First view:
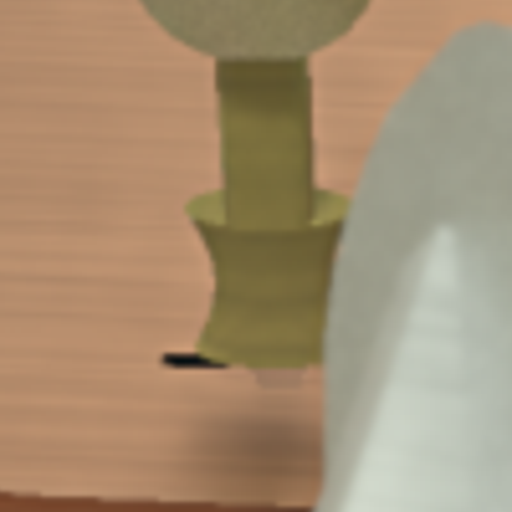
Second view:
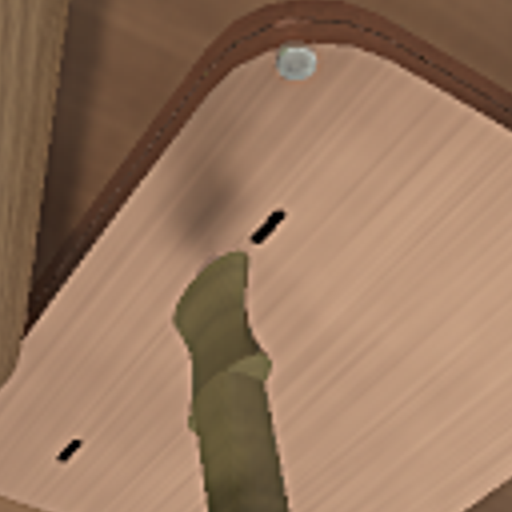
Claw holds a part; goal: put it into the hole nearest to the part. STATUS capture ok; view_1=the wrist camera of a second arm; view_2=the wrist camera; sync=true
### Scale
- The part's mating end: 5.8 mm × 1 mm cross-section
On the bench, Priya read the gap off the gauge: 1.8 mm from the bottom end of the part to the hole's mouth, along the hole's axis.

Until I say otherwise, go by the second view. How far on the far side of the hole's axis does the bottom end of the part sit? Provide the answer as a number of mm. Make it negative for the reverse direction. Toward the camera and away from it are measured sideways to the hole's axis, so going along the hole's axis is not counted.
4.5
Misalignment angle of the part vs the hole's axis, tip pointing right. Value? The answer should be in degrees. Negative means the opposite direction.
-7
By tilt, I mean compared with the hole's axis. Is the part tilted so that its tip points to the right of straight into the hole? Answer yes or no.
no
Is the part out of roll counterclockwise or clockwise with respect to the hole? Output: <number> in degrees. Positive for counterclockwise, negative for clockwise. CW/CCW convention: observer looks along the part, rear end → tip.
0
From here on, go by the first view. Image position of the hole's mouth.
[195, 361]
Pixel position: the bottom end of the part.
[279, 385]
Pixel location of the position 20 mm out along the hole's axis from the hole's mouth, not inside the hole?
[194, 214]
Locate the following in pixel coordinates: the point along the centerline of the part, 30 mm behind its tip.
[266, 134]
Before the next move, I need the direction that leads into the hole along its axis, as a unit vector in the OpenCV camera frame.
[-0.05, 0.72, 0.69]
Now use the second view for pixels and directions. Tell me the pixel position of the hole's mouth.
[268, 227]
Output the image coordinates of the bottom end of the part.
[205, 264]
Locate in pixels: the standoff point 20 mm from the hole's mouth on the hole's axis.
[274, 346]
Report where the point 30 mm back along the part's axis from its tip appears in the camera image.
[238, 452]
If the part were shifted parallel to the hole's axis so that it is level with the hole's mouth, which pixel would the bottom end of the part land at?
[205, 254]
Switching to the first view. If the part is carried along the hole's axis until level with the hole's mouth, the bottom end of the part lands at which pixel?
[279, 398]
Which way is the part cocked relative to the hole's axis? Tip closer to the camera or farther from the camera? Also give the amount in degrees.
closer, 6 deg
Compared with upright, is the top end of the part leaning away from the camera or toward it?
away
